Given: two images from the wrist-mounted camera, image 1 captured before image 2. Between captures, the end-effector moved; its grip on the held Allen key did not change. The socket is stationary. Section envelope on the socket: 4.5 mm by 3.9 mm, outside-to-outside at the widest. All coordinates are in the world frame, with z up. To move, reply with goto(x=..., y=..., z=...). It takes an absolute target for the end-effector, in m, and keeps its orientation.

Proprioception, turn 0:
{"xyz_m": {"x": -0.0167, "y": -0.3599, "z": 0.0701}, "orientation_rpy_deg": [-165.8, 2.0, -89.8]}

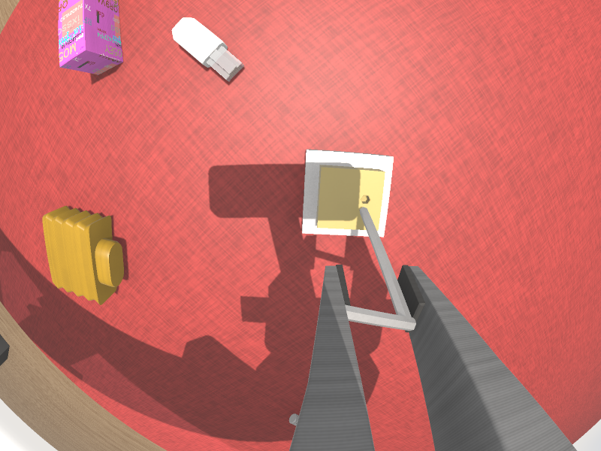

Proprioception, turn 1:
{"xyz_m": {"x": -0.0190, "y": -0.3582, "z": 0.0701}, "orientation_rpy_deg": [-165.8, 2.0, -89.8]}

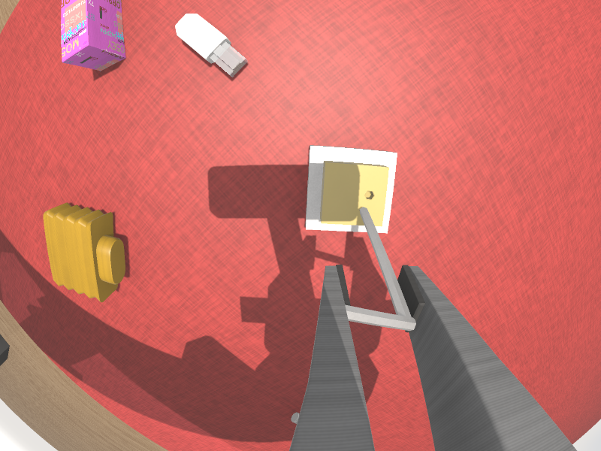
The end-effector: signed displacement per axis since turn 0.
{"x": -0.0023, "y": 0.0017, "z": 0.0000}
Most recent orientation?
[-165.8, 2.0, -89.8]
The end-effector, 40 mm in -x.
goto(x=-0.0590, y=-0.3582, z=0.0701)
